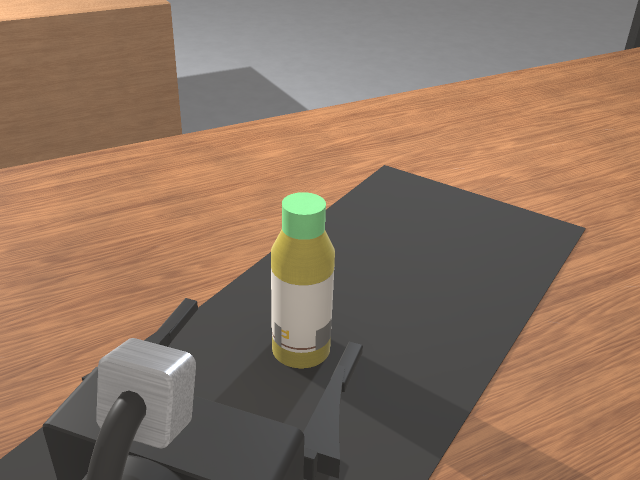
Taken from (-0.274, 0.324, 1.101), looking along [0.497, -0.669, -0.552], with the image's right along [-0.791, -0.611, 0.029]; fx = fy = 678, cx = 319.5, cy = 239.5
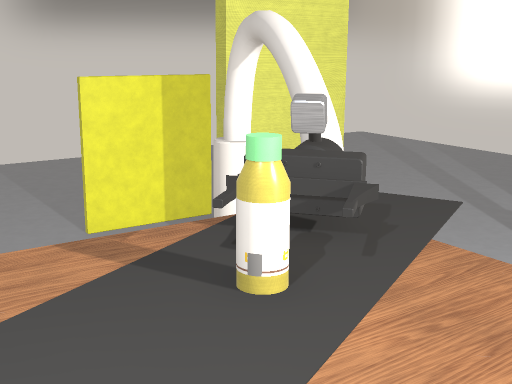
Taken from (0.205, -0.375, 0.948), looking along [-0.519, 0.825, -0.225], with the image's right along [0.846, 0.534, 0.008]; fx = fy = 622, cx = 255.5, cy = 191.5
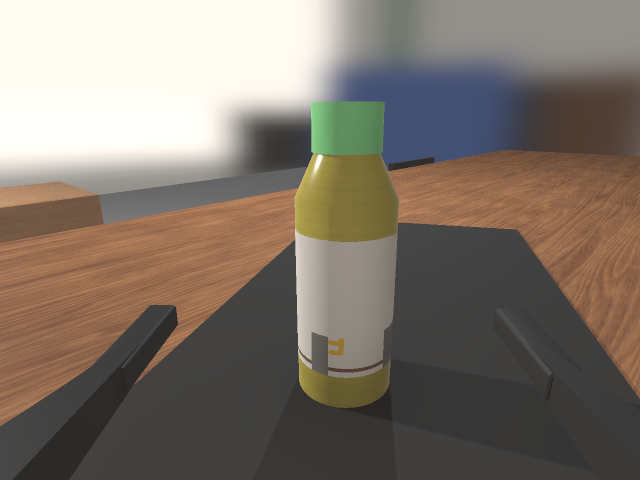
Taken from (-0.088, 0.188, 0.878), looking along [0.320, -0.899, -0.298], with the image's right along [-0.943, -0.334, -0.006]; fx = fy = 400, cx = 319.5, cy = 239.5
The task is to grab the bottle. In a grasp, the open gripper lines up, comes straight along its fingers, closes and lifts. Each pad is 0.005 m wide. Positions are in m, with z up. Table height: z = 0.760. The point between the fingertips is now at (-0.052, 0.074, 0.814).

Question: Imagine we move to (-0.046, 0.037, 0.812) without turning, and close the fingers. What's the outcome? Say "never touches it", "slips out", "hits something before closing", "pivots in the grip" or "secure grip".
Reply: secure grip

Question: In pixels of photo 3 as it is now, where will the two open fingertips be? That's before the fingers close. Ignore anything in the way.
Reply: (224, 278) and (472, 280)

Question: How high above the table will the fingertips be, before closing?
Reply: 0.052 m

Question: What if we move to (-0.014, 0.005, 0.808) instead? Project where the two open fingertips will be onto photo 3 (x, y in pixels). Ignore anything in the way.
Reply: (205, 254) and (405, 255)

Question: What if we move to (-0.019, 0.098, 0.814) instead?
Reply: (37, 333) and (376, 337)

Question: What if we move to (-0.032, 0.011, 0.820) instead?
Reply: (227, 239) and (442, 240)

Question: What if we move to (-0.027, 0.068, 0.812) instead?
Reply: (132, 301) and (415, 304)

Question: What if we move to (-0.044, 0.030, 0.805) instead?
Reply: (229, 285) and (464, 287)

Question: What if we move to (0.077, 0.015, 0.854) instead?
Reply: (42, 163) and (234, 163)

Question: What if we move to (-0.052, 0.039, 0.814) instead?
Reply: (232, 277) and (488, 278)

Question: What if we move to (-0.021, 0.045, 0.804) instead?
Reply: (164, 294) and (406, 296)
